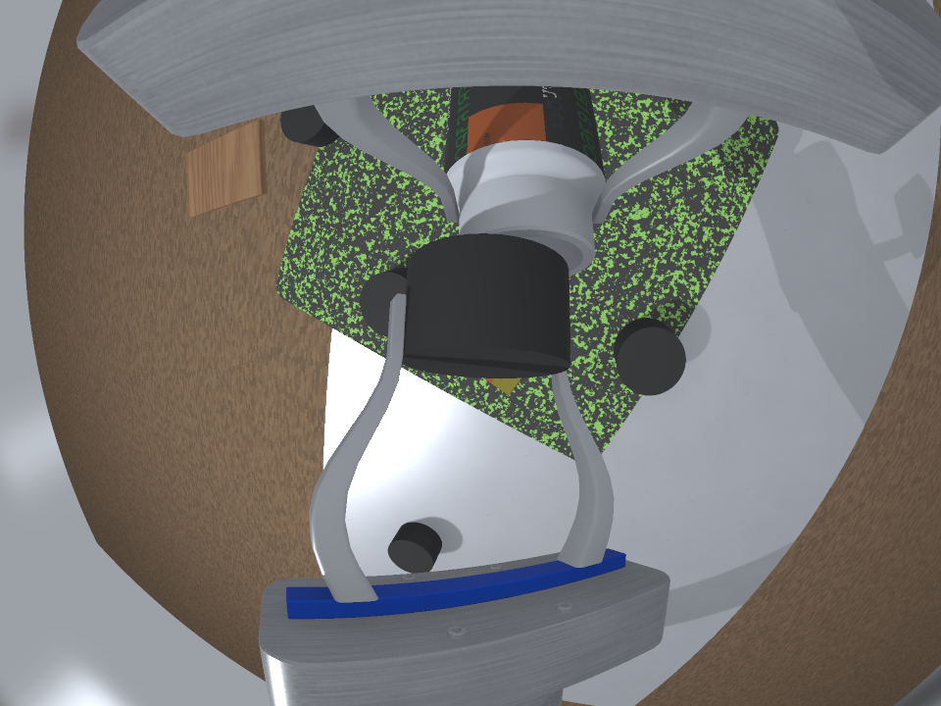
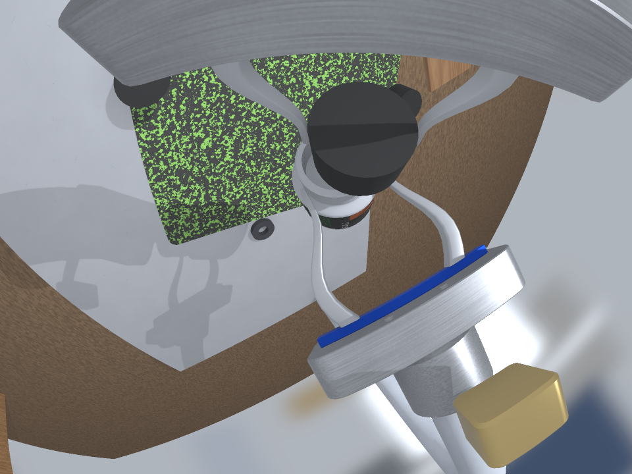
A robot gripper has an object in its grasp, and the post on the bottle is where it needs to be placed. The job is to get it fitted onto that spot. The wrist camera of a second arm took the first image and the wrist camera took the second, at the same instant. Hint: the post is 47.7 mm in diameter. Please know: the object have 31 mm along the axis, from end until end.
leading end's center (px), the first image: (488, 271)
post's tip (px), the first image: (526, 260)
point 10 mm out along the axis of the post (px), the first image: (527, 287)
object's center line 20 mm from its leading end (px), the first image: (486, 329)
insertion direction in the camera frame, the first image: [0.02, -0.98, 0.19]
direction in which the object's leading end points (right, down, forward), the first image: [0.04, -0.98, 0.21]
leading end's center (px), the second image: (358, 152)
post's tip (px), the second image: (334, 158)
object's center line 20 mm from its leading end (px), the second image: (361, 136)
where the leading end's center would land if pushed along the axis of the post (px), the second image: (358, 156)
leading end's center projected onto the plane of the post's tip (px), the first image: (488, 253)

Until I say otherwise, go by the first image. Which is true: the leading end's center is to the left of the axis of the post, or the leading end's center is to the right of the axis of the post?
left

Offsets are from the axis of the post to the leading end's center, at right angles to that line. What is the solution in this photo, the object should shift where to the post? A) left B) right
B

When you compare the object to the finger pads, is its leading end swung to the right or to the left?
right

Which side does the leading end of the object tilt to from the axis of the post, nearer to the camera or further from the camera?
further

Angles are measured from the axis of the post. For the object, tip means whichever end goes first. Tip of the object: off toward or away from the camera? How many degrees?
Away, 2°

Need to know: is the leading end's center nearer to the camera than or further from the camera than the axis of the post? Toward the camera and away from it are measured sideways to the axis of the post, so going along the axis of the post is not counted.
nearer
